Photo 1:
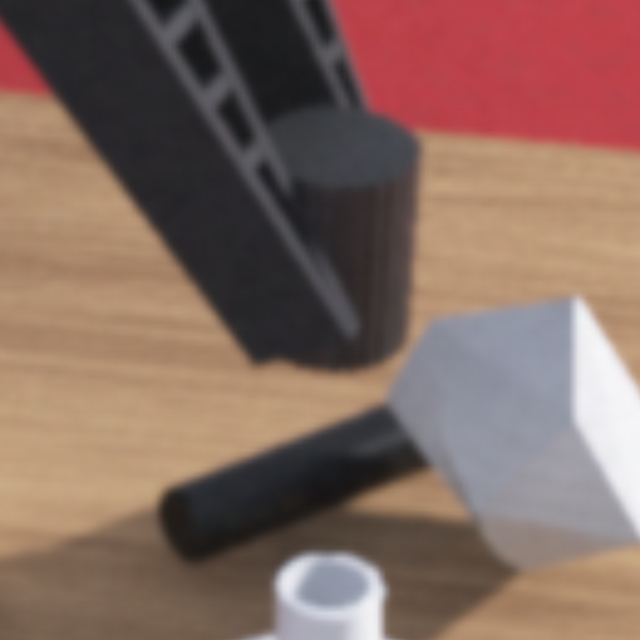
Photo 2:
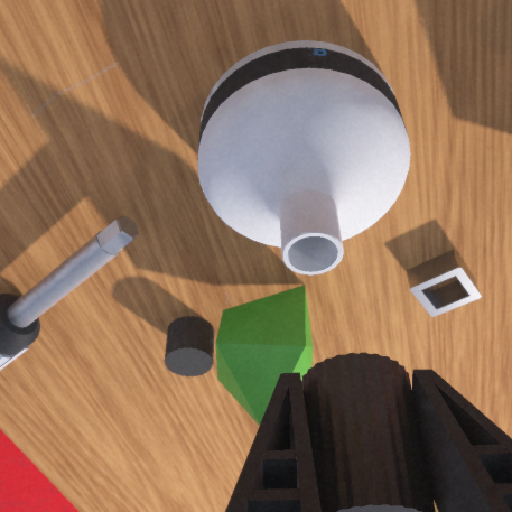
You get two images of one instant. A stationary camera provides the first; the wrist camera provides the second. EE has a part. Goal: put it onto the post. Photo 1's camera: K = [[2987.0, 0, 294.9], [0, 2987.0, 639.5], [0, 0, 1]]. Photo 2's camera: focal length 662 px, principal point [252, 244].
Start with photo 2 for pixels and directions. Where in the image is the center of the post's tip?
[312, 254]

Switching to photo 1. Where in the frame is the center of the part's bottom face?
[331, 329]

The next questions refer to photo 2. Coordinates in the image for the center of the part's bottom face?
[354, 384]

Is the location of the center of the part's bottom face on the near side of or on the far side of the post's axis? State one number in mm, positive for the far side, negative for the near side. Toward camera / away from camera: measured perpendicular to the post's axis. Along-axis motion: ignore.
-2.1

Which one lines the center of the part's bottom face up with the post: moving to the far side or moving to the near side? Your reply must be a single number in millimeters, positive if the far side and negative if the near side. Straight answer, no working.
+2.1

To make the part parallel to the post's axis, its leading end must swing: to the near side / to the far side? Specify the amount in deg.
far side, 1 degree

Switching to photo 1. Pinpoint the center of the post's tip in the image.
[328, 584]

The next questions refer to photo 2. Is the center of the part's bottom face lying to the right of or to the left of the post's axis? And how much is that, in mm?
right, 5.3 mm

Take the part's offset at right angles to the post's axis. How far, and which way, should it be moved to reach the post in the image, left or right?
5.3 mm left

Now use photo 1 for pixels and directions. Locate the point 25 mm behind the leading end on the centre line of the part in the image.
[339, 167]

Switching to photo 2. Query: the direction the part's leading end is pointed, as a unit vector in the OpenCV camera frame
[0.00, -0.70, 0.71]

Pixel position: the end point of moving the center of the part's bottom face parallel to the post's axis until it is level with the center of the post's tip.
[334, 245]

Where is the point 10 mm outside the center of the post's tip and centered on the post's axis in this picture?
[316, 285]

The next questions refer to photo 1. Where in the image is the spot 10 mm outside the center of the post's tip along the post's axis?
[331, 527]

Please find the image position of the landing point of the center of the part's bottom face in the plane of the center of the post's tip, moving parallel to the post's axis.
[321, 560]

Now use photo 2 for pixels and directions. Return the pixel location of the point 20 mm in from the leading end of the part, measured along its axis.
[366, 484]

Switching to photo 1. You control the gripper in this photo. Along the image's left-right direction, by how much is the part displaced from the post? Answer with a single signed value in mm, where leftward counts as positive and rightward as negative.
+1.2 mm
